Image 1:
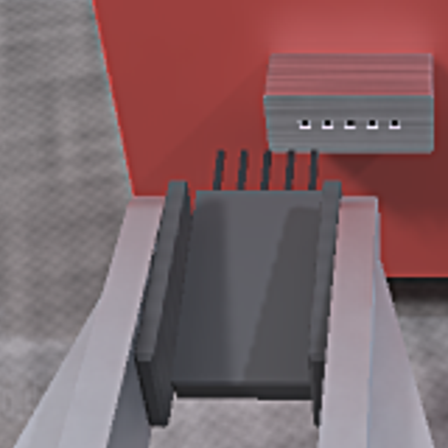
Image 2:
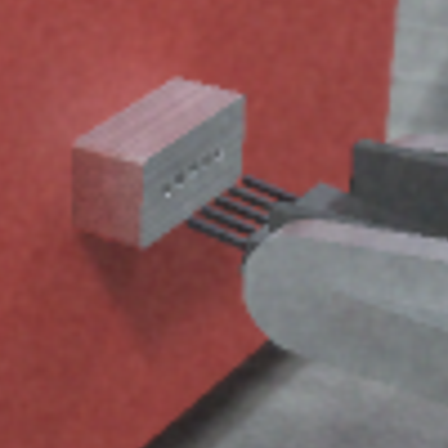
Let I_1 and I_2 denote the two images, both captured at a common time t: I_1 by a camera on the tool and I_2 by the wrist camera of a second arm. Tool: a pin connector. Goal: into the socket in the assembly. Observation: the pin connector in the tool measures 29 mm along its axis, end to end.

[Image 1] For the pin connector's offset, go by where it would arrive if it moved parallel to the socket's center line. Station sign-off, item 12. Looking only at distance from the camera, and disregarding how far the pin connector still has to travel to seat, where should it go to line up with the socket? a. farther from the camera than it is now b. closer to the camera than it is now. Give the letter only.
a
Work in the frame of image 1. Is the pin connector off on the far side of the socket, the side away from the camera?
No
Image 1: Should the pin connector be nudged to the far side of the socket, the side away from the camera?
Yes
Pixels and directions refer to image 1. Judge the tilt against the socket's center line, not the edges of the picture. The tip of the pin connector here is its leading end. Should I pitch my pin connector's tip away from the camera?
Yes.
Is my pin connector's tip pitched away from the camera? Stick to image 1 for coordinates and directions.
No.
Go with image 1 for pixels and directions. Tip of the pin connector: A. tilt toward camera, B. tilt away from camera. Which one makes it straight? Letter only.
B
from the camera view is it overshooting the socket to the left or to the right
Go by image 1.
to the left
